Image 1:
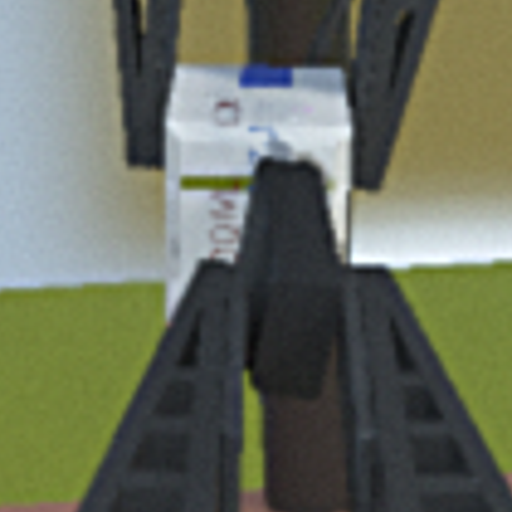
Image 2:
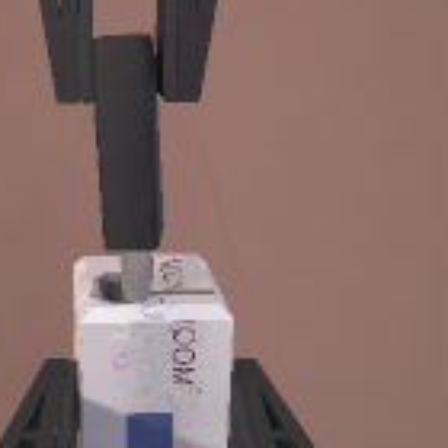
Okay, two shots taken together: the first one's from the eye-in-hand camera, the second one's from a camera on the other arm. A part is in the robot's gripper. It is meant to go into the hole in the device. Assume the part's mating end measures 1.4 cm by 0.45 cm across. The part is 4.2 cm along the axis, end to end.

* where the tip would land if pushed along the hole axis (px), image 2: [138, 293]
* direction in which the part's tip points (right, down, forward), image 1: [-0.08, -0.44, 0.89]
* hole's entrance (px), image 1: [303, 205]
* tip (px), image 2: [138, 290]
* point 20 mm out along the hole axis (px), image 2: [112, 176]
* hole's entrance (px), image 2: [112, 287]
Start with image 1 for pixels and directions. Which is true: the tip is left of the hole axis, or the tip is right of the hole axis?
left
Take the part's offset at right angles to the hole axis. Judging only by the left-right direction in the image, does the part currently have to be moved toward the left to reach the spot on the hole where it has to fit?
No
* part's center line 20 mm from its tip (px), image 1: [284, 251]
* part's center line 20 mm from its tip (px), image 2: [131, 175]
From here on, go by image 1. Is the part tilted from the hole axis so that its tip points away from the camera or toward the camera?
toward
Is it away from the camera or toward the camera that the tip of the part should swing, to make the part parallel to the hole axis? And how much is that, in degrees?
away, 4°
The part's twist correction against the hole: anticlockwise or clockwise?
The twist correction is anticlockwise.
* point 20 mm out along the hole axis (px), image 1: [306, 262]
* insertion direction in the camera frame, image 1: [-0.03, -0.38, 0.93]
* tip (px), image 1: [274, 185]
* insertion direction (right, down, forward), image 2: [-0.01, 0.93, 0.37]
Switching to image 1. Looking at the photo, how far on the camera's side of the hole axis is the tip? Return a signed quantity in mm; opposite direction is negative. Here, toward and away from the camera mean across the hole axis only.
3.5
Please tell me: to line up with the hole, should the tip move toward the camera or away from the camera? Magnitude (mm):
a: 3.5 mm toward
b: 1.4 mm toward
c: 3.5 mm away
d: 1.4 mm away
c
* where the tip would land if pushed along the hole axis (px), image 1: [274, 183]
